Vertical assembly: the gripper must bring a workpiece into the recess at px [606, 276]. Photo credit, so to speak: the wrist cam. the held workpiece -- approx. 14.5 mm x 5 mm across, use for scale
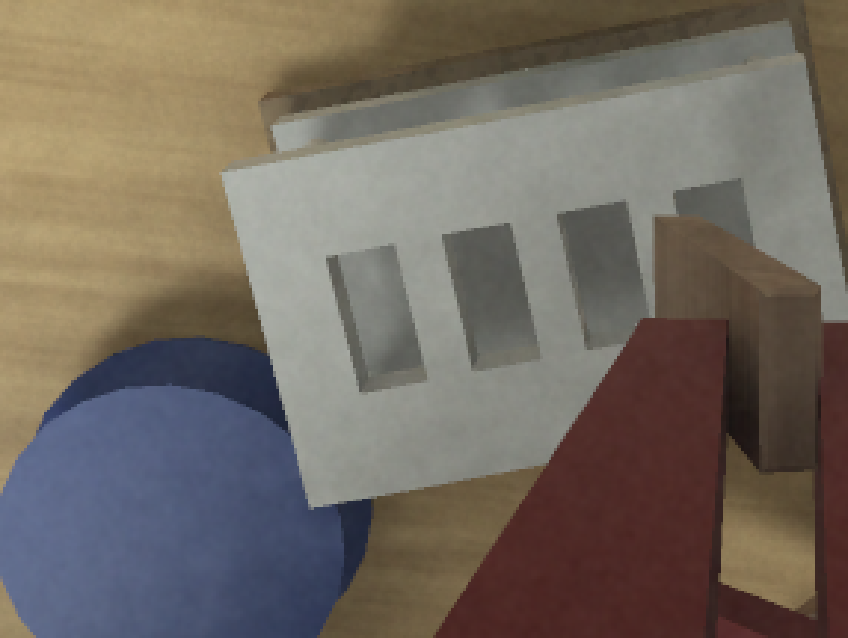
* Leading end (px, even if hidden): (675, 277)
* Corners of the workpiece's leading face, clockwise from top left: (658, 220), (691, 219), (692, 334), (659, 335)
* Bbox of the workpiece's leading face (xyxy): [658, 219, 692, 335]
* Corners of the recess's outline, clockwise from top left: (556, 213), (626, 200), (654, 337), (586, 350)
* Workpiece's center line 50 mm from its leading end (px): (749, 342)
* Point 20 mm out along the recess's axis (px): (600, 325)
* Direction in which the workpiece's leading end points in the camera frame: [-0.17, -0.07, 0.98]
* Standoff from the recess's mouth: 17.8 mm
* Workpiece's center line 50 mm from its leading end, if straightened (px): (676, 437)
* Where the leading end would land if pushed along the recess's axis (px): (675, 236)
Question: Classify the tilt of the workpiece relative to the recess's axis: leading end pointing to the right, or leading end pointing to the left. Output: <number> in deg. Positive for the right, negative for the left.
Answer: -7
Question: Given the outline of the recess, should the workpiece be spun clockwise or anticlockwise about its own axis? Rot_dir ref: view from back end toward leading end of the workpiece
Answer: Anticlockwise
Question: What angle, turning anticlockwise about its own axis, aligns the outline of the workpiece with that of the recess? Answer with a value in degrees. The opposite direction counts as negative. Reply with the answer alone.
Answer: 11
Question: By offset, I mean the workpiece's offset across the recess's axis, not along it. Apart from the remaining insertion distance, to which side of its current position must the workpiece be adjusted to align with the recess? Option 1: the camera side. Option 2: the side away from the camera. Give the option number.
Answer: 2
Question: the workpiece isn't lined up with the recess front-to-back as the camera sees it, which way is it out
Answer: forward, toward the camera
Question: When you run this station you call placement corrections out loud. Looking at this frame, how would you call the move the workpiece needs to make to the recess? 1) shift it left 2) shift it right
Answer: 1
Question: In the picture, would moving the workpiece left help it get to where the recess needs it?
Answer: Yes
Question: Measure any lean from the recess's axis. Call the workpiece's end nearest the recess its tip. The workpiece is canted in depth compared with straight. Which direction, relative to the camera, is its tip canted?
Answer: Away from the camera
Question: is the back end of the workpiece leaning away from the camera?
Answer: no
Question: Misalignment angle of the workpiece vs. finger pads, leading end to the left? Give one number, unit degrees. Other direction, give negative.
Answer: 11
